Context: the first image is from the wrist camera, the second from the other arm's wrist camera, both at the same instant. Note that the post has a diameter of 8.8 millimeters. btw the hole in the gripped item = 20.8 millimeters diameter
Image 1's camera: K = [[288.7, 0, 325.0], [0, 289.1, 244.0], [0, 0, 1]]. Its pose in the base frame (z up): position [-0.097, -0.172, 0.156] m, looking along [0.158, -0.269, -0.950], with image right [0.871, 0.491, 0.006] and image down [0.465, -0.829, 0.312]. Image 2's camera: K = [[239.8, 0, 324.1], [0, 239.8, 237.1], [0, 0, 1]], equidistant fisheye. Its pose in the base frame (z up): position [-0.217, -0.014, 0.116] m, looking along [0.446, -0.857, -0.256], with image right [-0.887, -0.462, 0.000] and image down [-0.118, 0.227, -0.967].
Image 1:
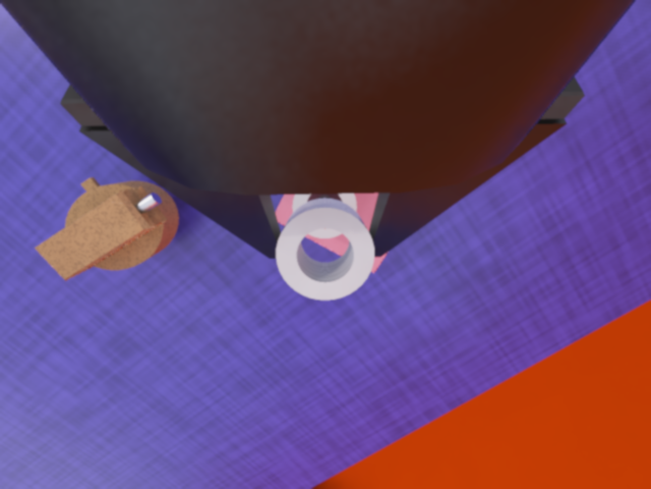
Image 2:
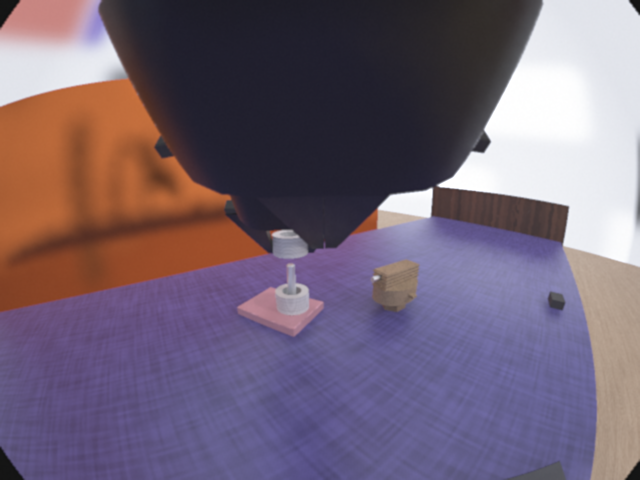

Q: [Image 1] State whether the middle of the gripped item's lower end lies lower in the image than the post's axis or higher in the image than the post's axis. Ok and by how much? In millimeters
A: lower, 6.0 mm

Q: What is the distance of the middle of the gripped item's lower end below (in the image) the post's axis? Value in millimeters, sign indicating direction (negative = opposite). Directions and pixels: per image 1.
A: +6.0

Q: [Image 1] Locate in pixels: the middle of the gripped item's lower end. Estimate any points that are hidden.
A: (325, 239)

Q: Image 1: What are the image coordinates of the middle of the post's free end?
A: (324, 220)

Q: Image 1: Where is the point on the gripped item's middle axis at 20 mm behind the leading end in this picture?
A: (325, 256)

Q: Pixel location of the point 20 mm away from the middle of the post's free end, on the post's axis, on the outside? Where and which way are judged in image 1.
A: (325, 232)

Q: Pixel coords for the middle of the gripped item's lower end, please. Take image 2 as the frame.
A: (290, 252)

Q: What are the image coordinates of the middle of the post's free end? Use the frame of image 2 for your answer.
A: (290, 264)

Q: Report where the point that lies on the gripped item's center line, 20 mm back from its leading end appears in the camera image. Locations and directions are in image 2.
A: (289, 233)

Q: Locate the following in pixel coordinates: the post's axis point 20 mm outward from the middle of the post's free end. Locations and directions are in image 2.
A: (289, 245)

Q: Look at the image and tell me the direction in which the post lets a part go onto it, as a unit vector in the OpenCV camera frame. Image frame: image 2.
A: [0.00, 0.97, 0.26]

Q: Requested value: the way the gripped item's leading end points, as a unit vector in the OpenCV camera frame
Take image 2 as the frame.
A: [0.00, 0.97, 0.26]

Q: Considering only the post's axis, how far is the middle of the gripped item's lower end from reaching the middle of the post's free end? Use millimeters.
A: 10.4 mm

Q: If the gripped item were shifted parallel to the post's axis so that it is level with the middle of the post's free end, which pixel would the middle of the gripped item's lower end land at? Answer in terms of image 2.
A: (291, 262)

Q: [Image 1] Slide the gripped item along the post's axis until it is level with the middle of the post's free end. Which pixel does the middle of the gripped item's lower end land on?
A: (324, 233)
